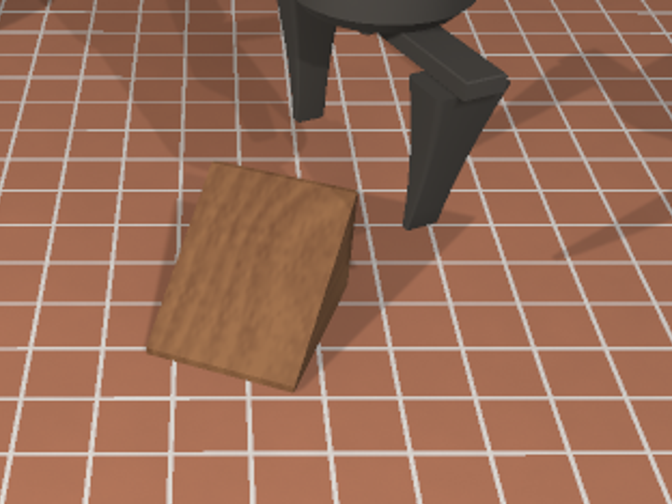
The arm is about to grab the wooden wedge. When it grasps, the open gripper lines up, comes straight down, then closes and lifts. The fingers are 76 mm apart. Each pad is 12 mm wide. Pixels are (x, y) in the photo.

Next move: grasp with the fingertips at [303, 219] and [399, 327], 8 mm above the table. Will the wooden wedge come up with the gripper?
No.
